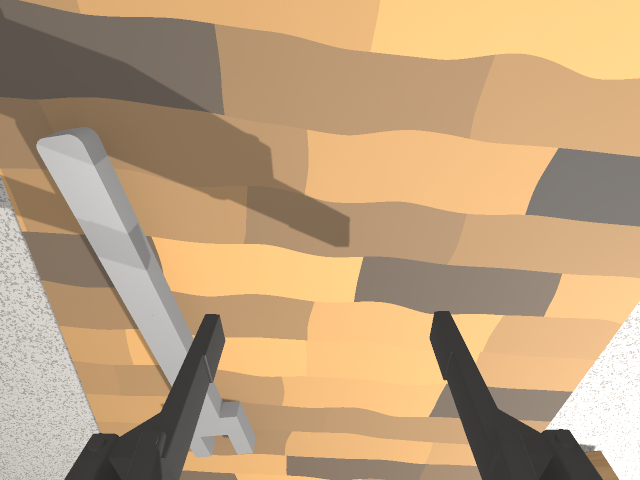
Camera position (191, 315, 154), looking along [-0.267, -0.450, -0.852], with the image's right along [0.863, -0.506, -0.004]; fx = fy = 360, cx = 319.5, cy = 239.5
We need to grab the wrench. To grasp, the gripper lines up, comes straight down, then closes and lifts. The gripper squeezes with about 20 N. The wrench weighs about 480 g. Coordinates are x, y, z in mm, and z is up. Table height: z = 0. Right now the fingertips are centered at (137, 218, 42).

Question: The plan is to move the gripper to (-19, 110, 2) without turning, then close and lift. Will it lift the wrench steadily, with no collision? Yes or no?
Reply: No

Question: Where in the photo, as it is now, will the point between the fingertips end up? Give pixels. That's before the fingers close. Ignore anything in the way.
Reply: (220, 449)

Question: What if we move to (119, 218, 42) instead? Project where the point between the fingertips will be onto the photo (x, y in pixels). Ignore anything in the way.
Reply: (292, 340)

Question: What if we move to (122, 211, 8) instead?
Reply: (307, 296)

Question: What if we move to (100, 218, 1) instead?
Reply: (268, 296)

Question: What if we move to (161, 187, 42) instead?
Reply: (408, 349)

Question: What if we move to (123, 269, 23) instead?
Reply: (237, 227)

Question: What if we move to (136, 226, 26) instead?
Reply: (316, 289)
